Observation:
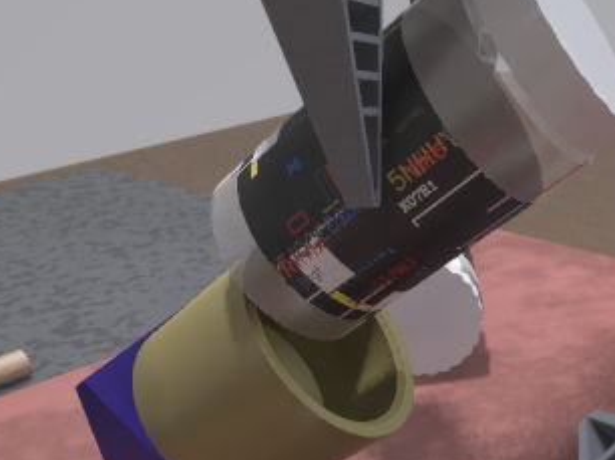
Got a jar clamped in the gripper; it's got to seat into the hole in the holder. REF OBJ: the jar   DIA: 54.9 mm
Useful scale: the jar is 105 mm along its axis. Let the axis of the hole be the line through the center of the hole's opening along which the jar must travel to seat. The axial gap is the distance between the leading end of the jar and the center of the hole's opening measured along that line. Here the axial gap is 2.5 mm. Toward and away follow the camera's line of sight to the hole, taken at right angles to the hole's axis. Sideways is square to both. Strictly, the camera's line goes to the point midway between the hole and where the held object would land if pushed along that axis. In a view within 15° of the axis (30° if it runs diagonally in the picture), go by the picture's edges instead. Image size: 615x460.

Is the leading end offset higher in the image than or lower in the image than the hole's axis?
higher
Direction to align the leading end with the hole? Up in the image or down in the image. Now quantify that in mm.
down, 26.0 mm
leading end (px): (285, 261)
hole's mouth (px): (336, 335)
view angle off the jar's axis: 56.5°
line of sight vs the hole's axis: 55.9°
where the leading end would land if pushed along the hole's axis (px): (280, 265)
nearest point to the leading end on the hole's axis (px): (341, 331)
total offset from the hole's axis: 26.0 mm
